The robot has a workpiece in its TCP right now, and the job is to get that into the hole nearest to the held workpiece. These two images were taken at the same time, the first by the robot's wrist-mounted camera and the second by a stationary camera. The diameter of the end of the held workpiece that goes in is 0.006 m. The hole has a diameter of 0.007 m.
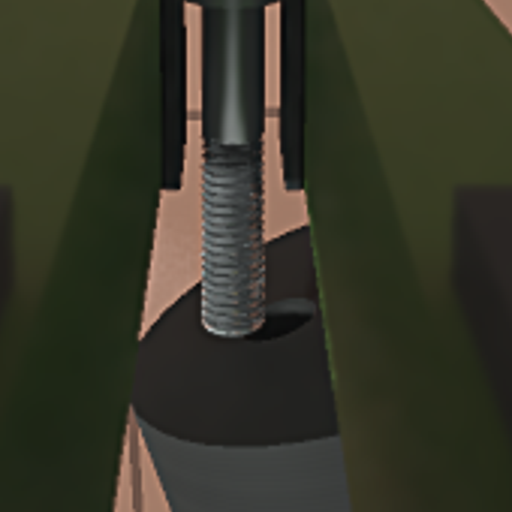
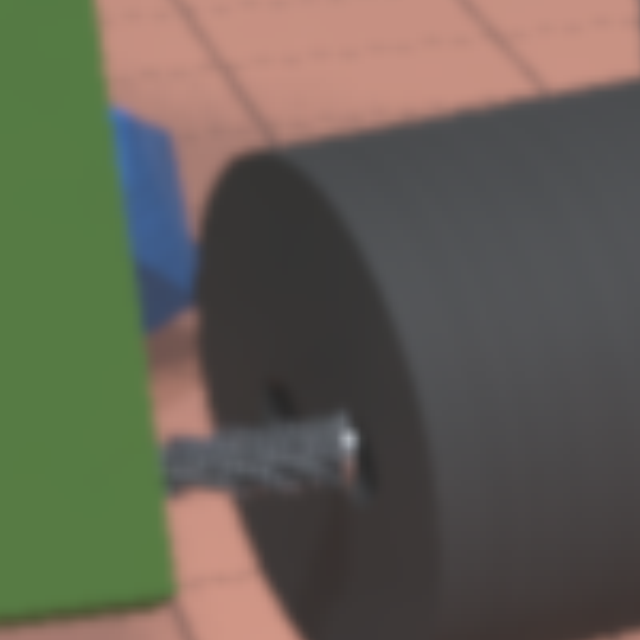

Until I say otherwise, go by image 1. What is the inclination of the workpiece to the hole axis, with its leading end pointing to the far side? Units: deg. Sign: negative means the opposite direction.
3

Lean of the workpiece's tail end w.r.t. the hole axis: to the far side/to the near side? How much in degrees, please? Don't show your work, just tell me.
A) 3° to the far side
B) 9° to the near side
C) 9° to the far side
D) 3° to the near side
D

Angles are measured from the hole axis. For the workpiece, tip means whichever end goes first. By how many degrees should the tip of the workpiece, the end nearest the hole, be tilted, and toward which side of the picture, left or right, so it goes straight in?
19° to the right

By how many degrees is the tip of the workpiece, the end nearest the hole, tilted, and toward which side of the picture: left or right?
19° to the left

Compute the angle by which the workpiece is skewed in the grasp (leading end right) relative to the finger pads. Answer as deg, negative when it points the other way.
0
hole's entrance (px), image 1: (277, 319)
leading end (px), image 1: (232, 322)
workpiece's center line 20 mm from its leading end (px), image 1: (232, 118)
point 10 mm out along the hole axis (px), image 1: (243, 225)
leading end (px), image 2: (348, 448)
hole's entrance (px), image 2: (354, 460)
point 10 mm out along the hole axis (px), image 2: (241, 485)
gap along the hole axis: 2.0 mm
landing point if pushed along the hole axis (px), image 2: (371, 443)
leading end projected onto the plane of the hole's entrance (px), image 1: (239, 341)

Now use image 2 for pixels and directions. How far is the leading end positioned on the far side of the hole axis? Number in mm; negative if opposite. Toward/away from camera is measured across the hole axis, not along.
-4.3
